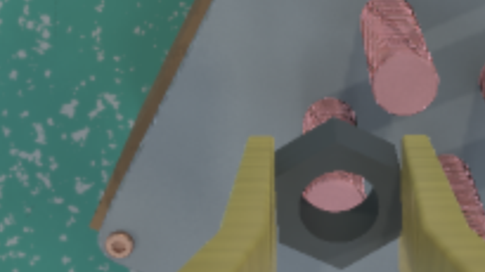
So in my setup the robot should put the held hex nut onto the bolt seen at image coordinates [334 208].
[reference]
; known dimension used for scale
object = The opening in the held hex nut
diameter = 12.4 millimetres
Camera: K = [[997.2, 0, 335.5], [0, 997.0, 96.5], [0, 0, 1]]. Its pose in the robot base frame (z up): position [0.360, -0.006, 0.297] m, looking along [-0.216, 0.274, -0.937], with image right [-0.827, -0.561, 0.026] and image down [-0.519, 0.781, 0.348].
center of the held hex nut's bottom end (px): [336, 177]
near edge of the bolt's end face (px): [332, 179]
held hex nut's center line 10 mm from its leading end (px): [339, 207]
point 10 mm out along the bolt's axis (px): [335, 234]
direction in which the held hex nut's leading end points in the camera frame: [-0.04, -0.37, 0.93]
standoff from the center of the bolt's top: 15.4 mm
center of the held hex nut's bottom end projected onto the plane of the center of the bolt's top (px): [333, 140]
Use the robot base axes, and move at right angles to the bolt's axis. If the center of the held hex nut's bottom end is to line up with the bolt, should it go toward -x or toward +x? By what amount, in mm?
7.5 mm -x
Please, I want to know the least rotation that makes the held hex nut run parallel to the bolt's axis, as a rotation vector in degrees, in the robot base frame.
[1, 2, 0]
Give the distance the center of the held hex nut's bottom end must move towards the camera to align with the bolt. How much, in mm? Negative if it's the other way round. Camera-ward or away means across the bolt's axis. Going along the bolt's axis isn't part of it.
-13.2
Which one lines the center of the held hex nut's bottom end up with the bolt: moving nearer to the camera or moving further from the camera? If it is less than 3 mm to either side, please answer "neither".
further
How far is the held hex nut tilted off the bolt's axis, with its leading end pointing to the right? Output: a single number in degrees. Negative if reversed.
-1
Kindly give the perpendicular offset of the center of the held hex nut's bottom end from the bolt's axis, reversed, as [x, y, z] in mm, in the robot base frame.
[-7.5, 10.9, 0.0]
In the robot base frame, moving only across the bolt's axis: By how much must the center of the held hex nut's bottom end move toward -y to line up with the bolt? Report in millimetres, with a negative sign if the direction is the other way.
-10.9
